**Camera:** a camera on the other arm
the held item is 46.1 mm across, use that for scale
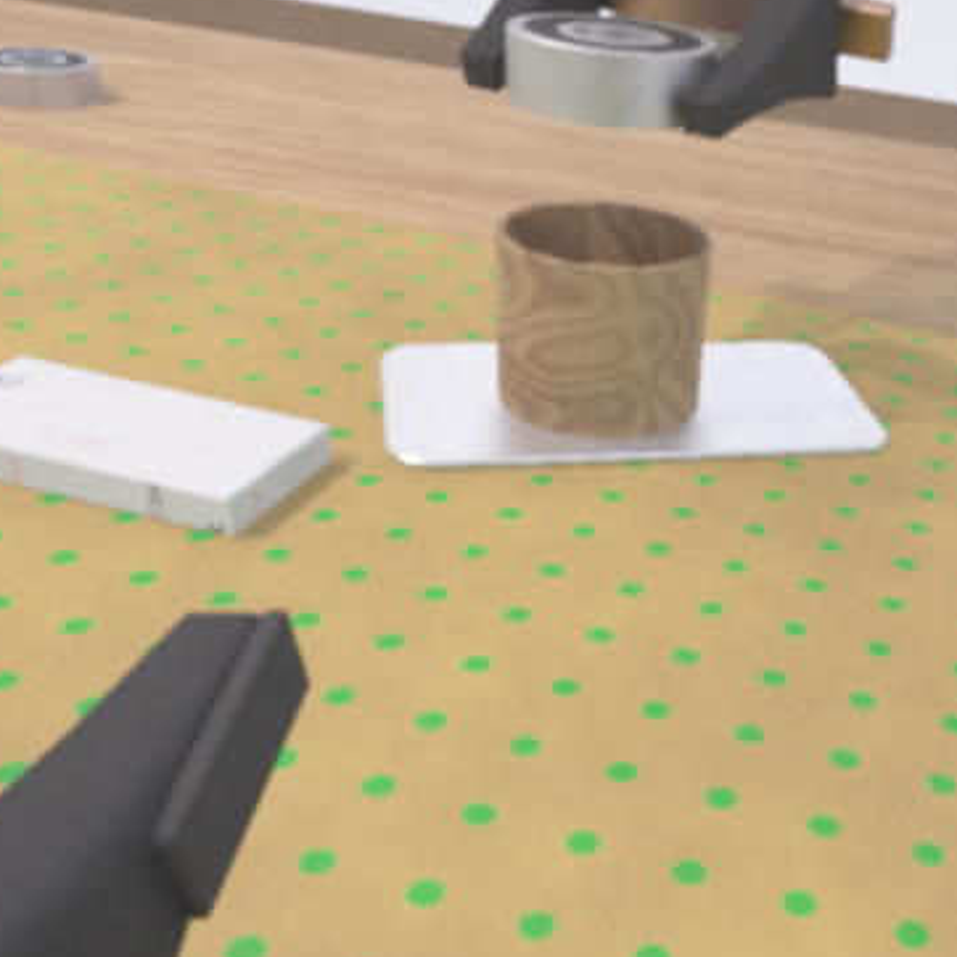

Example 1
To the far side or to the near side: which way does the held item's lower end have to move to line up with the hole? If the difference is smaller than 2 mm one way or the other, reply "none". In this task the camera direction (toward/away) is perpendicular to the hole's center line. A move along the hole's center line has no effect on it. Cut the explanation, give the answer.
none
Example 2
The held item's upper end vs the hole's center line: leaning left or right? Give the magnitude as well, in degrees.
0°
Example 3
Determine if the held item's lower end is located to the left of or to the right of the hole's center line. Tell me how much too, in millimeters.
0 mm
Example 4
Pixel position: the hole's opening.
[605, 232]
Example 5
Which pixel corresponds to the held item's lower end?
[611, 103]
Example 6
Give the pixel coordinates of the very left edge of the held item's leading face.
[506, 93]
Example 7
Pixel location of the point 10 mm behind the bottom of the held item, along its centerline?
[613, 55]
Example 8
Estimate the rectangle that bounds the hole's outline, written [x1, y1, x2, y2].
[505, 203, 702, 265]
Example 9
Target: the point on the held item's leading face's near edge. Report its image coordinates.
[610, 128]
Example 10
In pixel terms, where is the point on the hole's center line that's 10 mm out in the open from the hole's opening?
[607, 190]
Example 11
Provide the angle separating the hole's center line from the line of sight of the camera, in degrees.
73°
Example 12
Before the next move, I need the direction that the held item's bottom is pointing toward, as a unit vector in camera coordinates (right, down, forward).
[-0.11, 0.83, 0.55]
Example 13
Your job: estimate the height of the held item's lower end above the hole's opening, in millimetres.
29 mm
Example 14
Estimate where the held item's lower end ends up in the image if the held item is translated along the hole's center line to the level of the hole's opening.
[606, 232]
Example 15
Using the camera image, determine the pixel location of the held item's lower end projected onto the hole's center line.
[610, 103]
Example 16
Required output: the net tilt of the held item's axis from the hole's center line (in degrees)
0°
